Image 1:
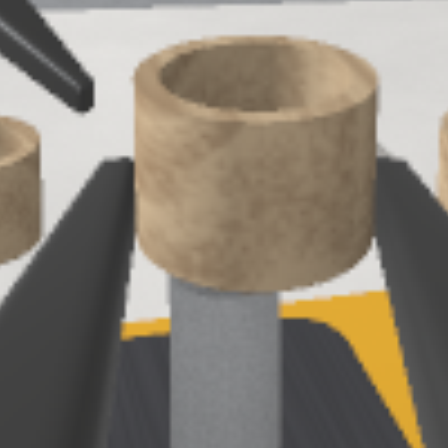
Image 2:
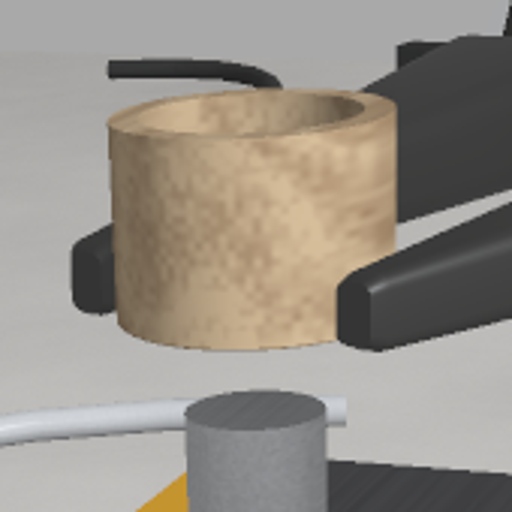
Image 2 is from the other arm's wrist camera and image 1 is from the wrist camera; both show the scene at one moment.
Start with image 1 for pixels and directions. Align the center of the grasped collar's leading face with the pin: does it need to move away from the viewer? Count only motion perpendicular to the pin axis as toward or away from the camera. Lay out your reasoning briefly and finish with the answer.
Image 1: leading end at x=254, y=232, pin at x=225, y=268
Image 2: leading end at x=255, y=315, pin at x=254, y=409
Let g be the gap along the axis, d the offset away from image 1's camera, and s the offset to the right in image 1
s ≈ 3.9 mm
In image 1 it looks 4.6 mm out along the axis: 0.87 g + 0.49 d - 0.01 s = 4.6
In image 2 it looks 10.4 mm out along the axis: 0.96 g - 0.23 d + 0.16 s = 10.4
Solving: g = 8.7 mm, d = -6.0 mm
Answer: yes
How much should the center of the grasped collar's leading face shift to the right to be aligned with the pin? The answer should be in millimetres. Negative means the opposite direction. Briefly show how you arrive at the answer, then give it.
Leading end at x=254, y=232, pin at x=225, y=268
Gap along the axis ≈ 8.7 mm
Pushed straight on, it lands at x=254, y=292
Its miss has a component of 29.1 px to the right
Scale that way ≈ 7.43 px/mm
Offset = 29.1 / 7.43 = 3.9 mm
Answer: -3.9
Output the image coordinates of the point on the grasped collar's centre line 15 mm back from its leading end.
x=255, y=125
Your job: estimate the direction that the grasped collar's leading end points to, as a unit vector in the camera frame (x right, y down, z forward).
[0.00, 0.96, 0.26]
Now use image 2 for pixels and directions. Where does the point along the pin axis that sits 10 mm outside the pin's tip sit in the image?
x=252, y=319
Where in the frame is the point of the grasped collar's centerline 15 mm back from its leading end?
x=252, y=178
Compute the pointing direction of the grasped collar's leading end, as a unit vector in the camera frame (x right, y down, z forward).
[0.06, 0.91, 0.41]
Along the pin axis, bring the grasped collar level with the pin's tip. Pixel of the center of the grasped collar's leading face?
x=257, y=391
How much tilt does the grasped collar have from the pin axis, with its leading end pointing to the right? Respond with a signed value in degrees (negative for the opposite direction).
0
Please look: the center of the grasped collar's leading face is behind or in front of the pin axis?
behind
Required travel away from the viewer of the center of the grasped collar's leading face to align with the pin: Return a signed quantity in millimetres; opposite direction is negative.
-7.2
